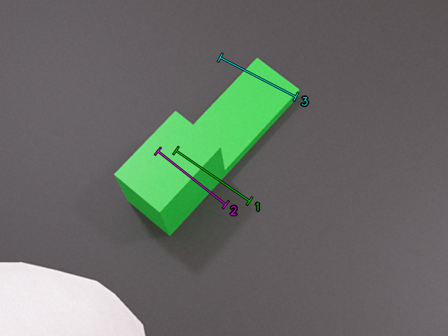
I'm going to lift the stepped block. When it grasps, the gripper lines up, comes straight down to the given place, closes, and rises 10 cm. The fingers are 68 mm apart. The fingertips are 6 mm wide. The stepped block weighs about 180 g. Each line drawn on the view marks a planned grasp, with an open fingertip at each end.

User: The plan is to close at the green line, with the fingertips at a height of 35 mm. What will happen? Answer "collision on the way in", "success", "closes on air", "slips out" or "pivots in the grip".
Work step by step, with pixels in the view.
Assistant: Open fingertips: [175, 150] and [249, 201]
Way in: a finger hits the stepped block at [165, 137].
Answer: collision on the way in
